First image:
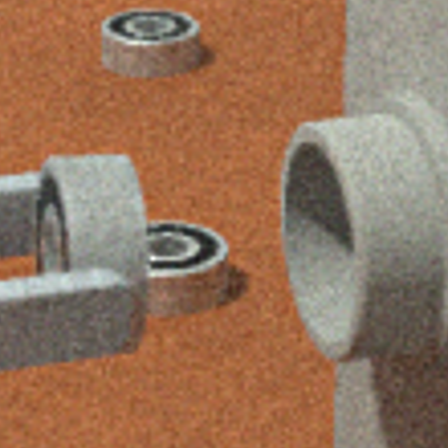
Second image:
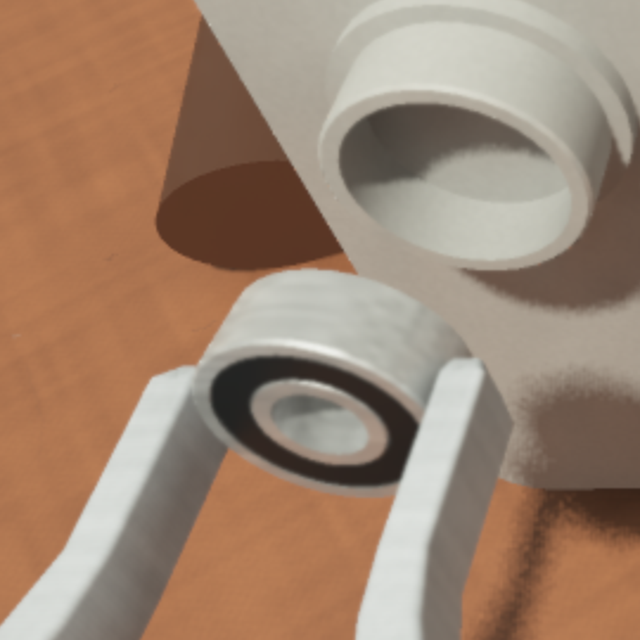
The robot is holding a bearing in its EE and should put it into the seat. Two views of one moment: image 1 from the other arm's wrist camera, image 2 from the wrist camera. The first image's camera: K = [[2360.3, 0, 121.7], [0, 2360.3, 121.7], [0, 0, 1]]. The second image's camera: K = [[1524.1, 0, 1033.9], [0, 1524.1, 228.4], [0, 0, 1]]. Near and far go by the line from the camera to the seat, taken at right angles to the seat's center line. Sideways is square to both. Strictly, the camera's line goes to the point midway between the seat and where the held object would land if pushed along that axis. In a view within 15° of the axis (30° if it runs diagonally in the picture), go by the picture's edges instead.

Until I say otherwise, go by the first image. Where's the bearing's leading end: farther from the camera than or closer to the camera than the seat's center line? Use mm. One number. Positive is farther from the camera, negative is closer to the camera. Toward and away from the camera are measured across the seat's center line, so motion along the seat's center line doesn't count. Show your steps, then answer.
The first image: leading end at [126, 253], seat at [318, 242]
The second image: leading end at [357, 353], seat at [456, 185]
Let g be the gap along the axis, d the offset away from the first image's camera, and s the offset downward in the first image
s ≈ -1.5 mm
In the first image it looks 19.7 mm out along the axis: 0.95 g + 0.32 d = 19.7
In the second image it looks -2.6 mm across the axis (right is positive): -0.51 d + 0.86 s = -2.6
Solving: g = 19.9 mm, d = 2.6 mm
Answer: 2.6

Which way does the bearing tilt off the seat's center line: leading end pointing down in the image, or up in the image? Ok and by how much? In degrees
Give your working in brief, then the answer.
Leading end at [126, 253]
10 mm back along its center line: [30, 258]
If it were straight, that would be at [31, 266]
The difference has a component of 7.6 px up in the image
At about 9.86 px/mm, that's 7.6 / 9.86 = 0.8 mm
Its back end leans asin(0.8 / 10) = 5° that way, so its leading end points down in the image
Answer: Down, 5°
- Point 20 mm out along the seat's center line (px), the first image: [133, 267]
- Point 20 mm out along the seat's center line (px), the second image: [392, 354]
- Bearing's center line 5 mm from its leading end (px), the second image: [333, 398]
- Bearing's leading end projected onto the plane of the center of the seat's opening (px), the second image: [424, 186]
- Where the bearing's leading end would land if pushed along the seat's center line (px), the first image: [308, 230]

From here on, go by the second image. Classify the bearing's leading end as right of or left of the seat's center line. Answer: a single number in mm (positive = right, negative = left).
-2.6

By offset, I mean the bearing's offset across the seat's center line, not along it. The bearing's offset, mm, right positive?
-2.6 mm
